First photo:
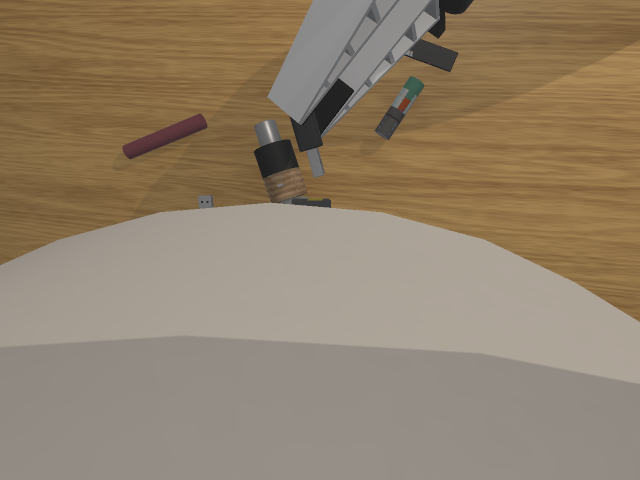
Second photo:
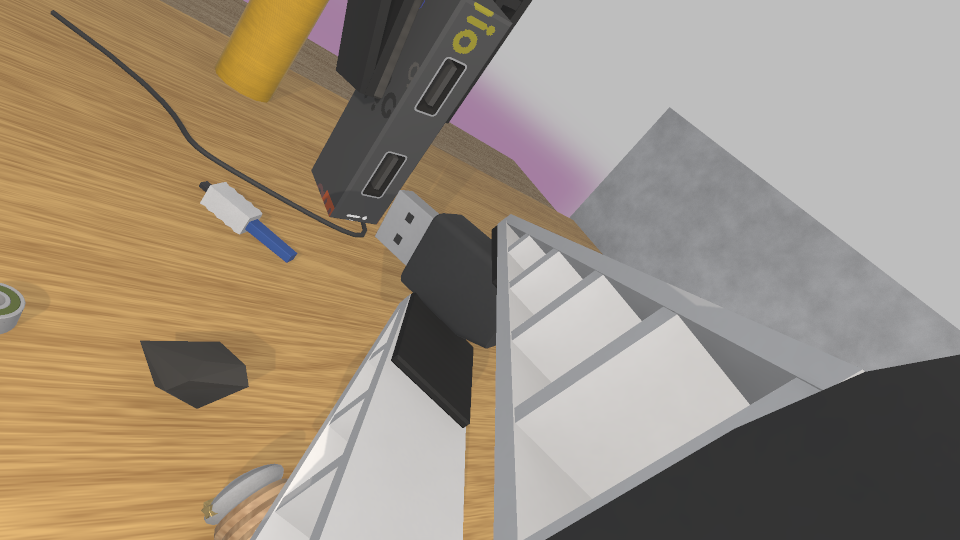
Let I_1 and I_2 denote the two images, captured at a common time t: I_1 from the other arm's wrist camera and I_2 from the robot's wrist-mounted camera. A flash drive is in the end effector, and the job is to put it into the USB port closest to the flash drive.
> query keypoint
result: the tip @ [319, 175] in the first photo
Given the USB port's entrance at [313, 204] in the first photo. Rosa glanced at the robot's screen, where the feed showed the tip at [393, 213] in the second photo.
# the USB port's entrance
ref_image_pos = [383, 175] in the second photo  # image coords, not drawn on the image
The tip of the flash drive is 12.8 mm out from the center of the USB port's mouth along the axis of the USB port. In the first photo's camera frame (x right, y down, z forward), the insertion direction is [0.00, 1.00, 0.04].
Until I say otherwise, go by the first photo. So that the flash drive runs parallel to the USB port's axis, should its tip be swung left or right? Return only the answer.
Left

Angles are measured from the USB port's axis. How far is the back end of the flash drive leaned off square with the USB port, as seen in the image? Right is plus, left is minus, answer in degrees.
-16°

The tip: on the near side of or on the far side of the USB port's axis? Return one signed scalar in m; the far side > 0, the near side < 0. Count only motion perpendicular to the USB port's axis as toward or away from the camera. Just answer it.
0.0000

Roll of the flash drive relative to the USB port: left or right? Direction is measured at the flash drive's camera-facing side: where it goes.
Left

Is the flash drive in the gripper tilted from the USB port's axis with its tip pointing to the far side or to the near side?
Far side

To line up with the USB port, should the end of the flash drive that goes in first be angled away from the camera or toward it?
toward

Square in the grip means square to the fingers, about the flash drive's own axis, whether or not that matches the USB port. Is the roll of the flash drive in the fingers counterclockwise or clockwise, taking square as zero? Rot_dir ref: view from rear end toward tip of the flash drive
Counterclockwise
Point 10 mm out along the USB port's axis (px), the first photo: [313, 181]
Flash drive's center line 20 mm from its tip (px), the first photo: [306, 130]
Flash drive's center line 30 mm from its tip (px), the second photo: [491, 302]
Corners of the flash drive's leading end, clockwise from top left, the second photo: [399, 188], [412, 190], [387, 236], [373, 236]
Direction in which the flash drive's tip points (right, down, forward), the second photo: [-0.69, -0.61, 0.39]
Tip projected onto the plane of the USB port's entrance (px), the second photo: [374, 173]
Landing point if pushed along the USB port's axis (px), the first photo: [319, 204]
